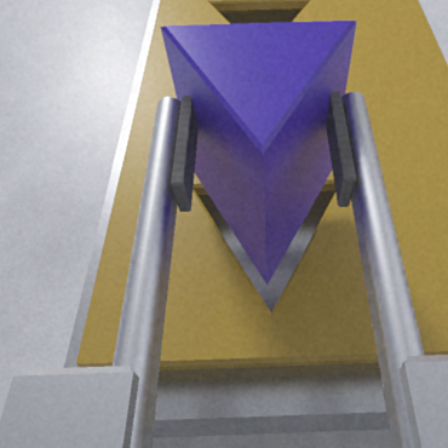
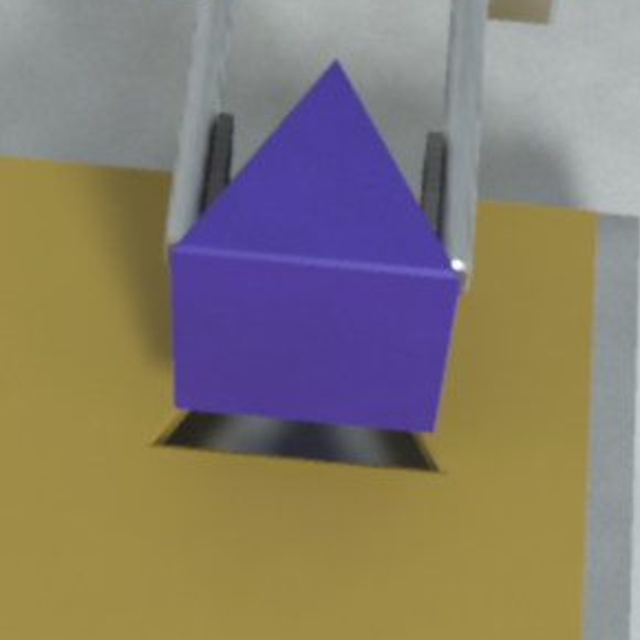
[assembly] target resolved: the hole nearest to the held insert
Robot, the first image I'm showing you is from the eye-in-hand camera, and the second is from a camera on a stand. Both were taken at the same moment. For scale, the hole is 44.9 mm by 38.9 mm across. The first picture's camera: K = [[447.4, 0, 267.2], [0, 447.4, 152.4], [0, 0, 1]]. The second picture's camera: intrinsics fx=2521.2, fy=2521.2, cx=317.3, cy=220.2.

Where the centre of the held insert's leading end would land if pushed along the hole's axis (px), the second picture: (308, 381)
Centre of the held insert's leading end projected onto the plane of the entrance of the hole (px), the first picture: (265, 221)
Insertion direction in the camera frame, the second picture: [-0.03, 0.51, 0.86]
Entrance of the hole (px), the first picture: (267, 220)
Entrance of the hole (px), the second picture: (303, 381)
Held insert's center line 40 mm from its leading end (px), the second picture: (320, 225)
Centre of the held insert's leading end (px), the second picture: (310, 356)
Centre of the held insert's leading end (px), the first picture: (264, 204)
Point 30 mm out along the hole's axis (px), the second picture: (309, 288)
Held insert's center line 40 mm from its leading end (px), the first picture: (261, 94)

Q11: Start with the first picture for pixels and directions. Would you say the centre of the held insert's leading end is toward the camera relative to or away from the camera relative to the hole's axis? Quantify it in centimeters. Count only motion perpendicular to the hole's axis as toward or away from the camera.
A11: 0.0 cm

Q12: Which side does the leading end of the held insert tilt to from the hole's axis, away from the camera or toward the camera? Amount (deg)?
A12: 0 degrees
